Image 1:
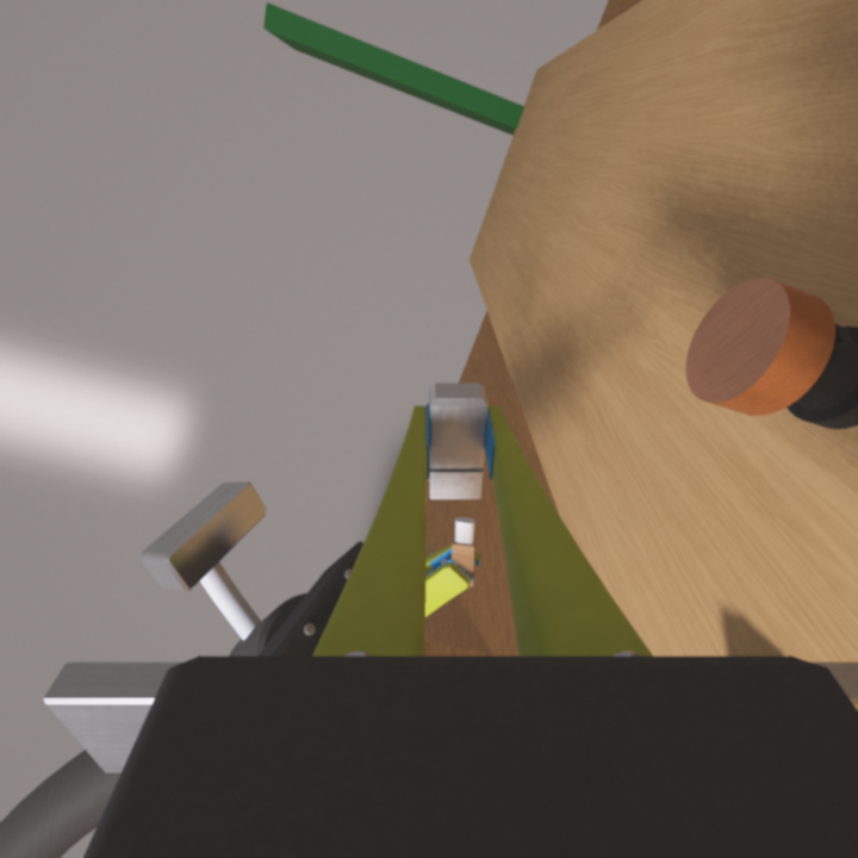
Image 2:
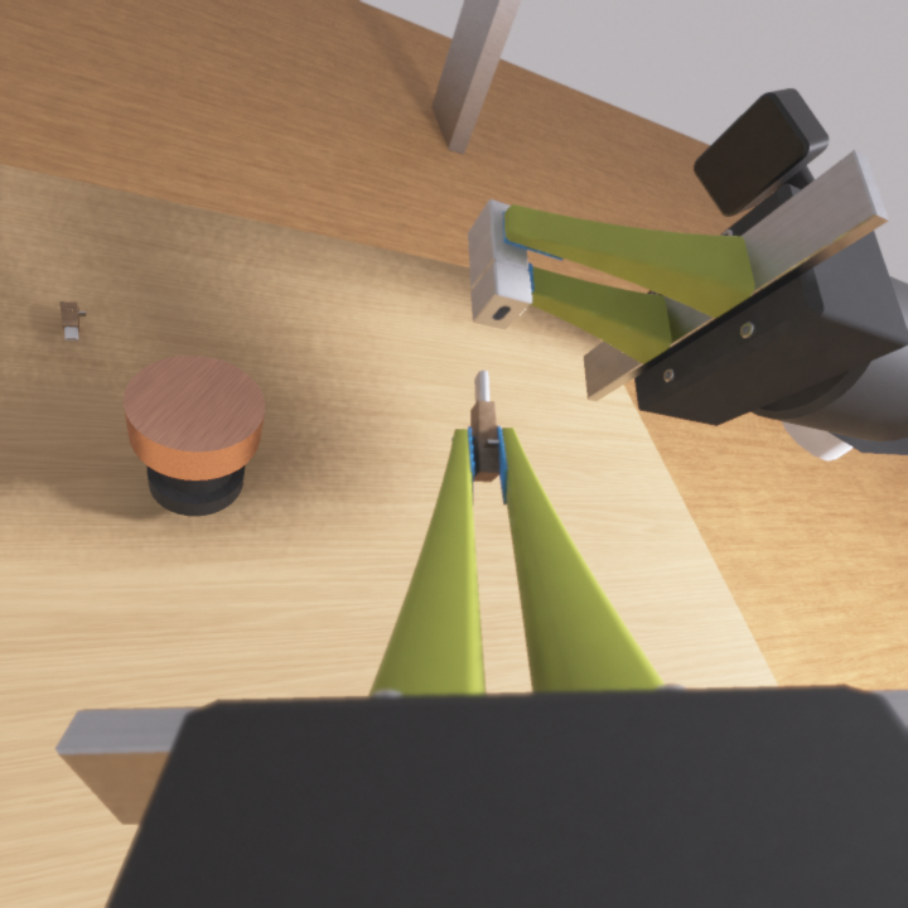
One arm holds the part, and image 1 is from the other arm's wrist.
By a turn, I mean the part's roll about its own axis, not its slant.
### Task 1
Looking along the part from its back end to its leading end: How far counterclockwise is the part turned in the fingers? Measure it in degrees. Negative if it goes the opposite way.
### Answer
-14
